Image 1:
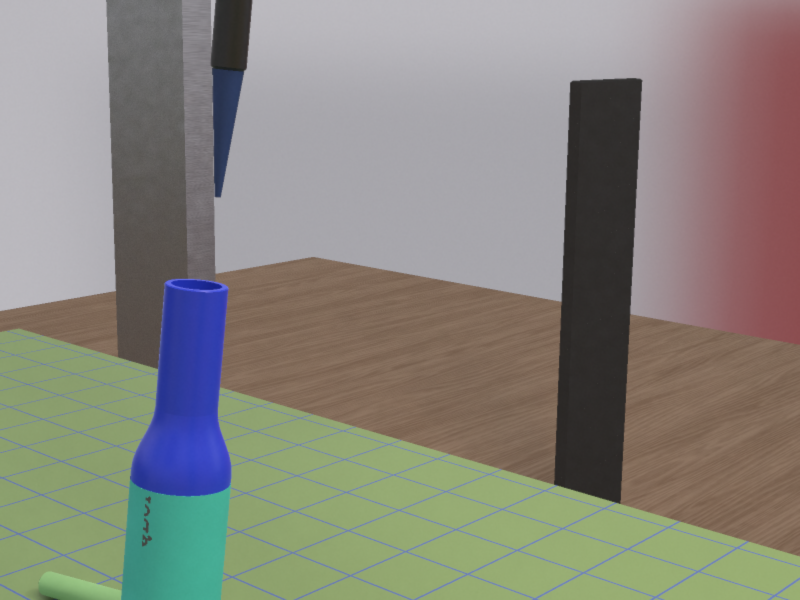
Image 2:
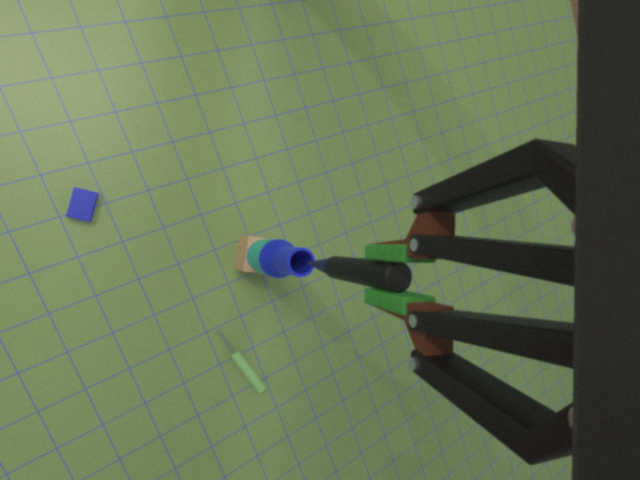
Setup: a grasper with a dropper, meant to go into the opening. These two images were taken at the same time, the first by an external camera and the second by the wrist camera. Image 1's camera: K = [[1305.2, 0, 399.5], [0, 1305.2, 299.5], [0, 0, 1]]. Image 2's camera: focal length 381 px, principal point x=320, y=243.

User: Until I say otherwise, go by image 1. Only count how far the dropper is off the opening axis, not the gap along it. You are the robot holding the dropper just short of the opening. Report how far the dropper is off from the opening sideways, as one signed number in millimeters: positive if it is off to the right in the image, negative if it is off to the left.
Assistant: +5.0 mm
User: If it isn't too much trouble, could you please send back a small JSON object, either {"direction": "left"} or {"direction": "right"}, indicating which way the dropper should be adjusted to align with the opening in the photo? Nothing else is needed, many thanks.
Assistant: {"direction": "left"}
